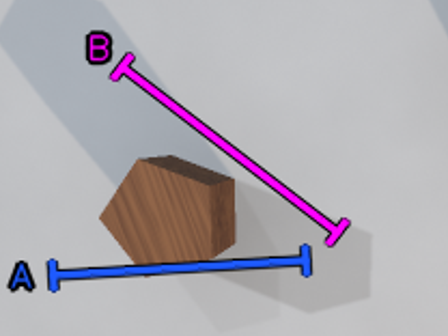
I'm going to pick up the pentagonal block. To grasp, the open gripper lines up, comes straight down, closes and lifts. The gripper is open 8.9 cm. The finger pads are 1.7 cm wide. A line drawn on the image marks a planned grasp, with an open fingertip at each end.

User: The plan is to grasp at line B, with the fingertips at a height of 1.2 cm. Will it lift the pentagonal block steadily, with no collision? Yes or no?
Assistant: No
